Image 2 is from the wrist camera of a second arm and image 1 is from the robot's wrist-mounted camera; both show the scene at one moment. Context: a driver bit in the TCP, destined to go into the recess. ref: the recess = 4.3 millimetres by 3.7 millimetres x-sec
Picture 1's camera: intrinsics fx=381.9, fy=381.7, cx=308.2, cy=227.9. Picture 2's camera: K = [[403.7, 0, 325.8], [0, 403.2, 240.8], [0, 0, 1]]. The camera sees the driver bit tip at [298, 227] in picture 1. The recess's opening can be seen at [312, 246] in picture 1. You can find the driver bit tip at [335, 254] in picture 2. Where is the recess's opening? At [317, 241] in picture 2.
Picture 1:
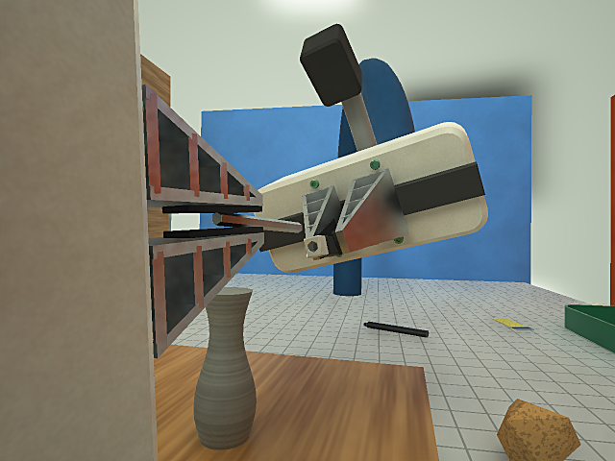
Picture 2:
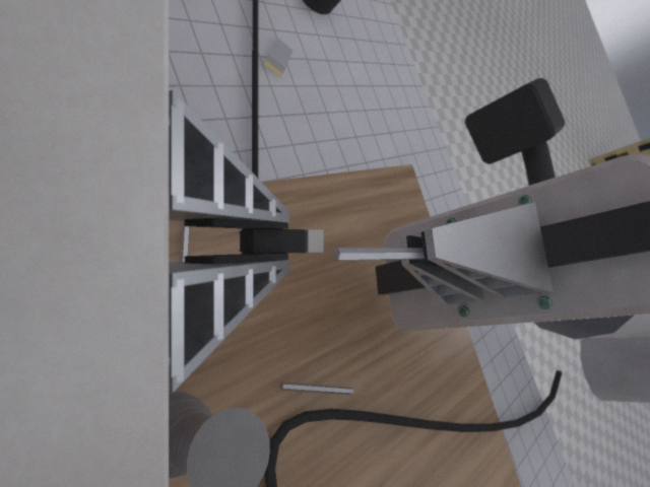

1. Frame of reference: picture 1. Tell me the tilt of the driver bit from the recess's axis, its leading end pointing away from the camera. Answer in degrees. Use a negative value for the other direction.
-1

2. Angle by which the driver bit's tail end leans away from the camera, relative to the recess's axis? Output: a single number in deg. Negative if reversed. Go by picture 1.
1

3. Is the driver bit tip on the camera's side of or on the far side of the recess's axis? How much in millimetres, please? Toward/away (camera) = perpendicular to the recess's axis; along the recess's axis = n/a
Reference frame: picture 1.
Far side, 6.0 mm

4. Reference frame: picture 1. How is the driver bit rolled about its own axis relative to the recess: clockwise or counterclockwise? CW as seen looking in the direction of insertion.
Clockwise

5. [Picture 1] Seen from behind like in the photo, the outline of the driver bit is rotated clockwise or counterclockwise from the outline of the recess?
clockwise

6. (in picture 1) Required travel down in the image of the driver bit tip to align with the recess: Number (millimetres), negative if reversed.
6.7

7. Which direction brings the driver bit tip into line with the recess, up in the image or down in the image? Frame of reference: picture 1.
Down
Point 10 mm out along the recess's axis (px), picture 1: [300, 246]
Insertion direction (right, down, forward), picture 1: [0.43, 0.05, 0.90]
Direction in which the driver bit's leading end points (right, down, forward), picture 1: [0.44, 0.05, 0.90]
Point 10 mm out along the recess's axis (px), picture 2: [343, 241]
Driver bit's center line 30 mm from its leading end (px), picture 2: [407, 253]
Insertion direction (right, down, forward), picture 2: [-0.80, 0.00, -0.60]
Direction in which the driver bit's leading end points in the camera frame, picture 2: [-0.81, -0.01, -0.59]
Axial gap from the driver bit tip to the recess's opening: 0.7 mm
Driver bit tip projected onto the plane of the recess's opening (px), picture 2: [333, 254]
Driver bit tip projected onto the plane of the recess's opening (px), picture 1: [299, 227]
